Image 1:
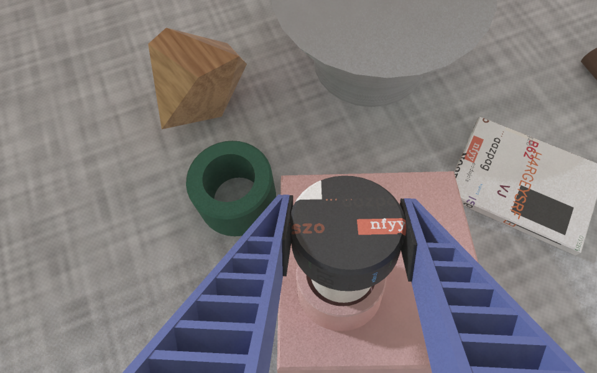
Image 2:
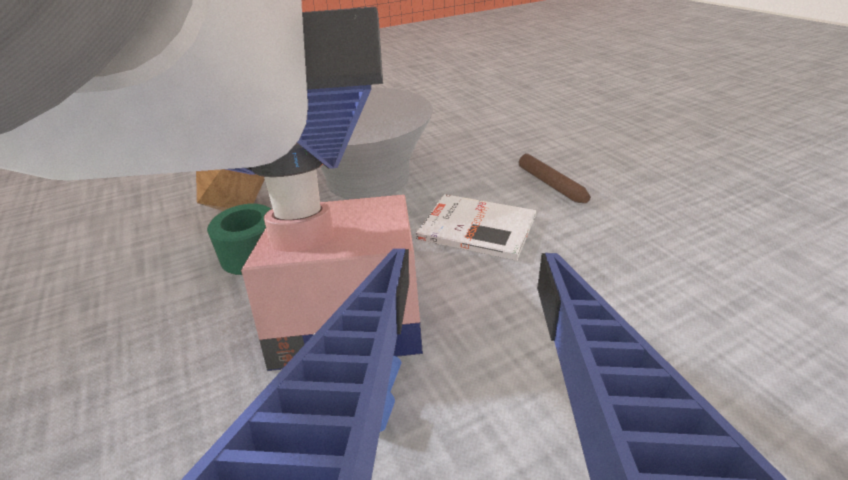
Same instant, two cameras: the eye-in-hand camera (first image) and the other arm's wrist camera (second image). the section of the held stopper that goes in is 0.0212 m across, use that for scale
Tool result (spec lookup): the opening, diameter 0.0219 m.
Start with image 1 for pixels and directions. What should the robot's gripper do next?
It's lined up and straight, so guide it straight in.
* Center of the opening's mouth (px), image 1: (341, 272)
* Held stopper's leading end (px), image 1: (341, 272)
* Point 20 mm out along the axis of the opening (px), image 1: (344, 240)
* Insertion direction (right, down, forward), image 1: [0.03, 0.59, 0.81]
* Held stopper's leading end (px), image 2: (297, 210)
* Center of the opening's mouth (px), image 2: (297, 211)
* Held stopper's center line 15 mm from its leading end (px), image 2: (291, 177)
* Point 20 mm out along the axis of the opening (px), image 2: (288, 166)
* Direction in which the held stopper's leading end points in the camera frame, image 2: [0.07, 0.91, 0.41]
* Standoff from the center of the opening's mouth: 0.2 mm
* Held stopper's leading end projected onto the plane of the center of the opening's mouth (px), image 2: (297, 211)
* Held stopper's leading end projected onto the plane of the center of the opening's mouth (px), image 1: (341, 272)
